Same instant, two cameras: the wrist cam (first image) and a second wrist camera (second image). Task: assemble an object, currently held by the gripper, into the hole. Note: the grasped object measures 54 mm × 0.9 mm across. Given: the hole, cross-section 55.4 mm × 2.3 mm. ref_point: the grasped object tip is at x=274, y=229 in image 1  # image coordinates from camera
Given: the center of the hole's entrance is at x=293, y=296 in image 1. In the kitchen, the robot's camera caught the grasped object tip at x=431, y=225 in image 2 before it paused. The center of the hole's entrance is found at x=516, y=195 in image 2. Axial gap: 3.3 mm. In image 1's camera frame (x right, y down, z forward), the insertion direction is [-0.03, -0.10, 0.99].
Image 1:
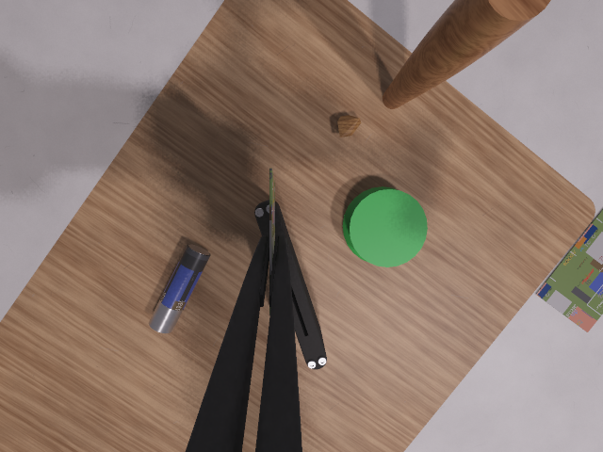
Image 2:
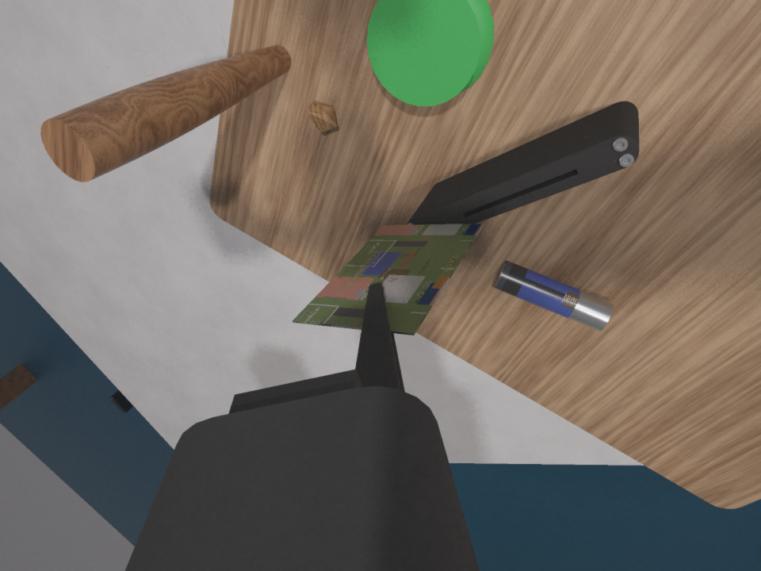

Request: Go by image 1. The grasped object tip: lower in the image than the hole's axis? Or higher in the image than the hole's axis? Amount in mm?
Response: higher, 42.7 mm
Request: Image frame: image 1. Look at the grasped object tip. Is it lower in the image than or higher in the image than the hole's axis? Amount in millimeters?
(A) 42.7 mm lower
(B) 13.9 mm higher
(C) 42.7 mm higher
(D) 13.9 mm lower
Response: C
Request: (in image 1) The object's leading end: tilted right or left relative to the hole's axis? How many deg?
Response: left, 1.9°
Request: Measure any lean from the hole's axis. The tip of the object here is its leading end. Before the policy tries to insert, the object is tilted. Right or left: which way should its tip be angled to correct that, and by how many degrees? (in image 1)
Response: Right, 1.9 degrees
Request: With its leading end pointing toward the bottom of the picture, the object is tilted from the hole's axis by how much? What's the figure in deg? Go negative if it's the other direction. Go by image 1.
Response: 3.2
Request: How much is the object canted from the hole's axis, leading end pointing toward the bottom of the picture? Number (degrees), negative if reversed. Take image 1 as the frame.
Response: 3.2
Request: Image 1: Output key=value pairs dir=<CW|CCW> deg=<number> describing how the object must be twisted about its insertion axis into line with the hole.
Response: dir=CCW deg=18.8
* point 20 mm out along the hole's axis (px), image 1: x=293, y=306
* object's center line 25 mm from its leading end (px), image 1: x=273, y=232
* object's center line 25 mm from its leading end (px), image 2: x=411, y=249
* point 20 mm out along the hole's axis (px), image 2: x=508, y=215
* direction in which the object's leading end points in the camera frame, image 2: [0.44, -0.54, 0.72]
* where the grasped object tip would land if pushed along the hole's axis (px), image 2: x=433, y=222
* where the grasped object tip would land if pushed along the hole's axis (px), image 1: x=274, y=229
